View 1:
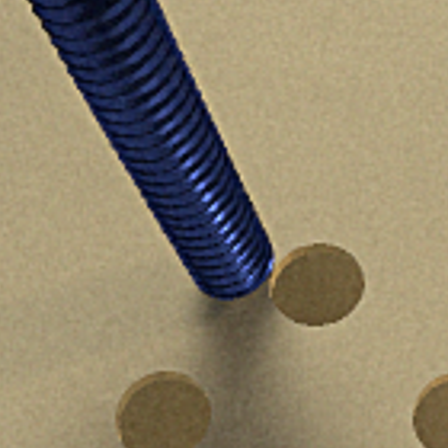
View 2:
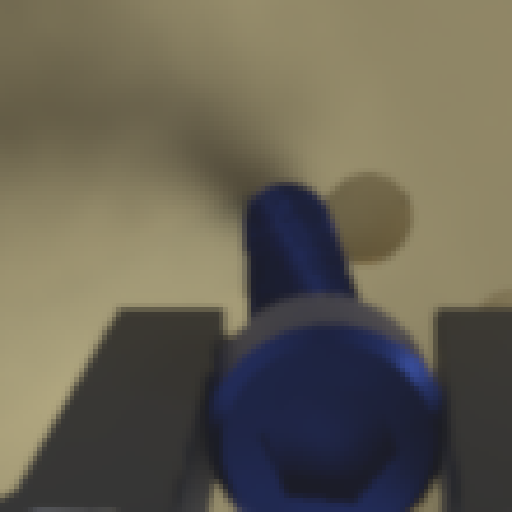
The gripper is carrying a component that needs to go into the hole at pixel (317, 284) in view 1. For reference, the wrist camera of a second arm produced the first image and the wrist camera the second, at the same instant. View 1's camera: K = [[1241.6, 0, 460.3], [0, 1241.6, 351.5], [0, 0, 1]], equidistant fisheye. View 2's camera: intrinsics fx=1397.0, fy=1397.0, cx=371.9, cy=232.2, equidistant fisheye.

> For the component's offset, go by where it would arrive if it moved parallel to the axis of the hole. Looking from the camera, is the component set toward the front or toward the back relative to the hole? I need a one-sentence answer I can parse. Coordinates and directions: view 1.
It is set toward the back.
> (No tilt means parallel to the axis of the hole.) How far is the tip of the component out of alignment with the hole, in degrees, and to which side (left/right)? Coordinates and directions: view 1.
8 degrees, right
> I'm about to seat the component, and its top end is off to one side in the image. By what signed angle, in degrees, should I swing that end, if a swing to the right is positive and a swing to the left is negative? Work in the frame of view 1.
8°
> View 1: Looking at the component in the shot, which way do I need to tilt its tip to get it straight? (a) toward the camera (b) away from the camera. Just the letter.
b
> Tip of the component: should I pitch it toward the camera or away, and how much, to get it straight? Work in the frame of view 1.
Away, 4°
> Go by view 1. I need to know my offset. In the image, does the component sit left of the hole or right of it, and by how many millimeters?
Left of it, 10.3 mm
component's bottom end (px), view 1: (233,264)
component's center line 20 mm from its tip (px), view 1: (187,178)
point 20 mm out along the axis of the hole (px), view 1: (303,202)
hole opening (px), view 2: (366,219)
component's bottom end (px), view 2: (287,223)
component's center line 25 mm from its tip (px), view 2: (296,270)
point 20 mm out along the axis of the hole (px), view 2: (406,254)
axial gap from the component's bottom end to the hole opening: 2.5 mm
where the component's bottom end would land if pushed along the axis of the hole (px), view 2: (284,219)
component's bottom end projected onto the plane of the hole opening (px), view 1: (236,274)
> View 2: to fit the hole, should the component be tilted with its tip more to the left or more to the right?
left
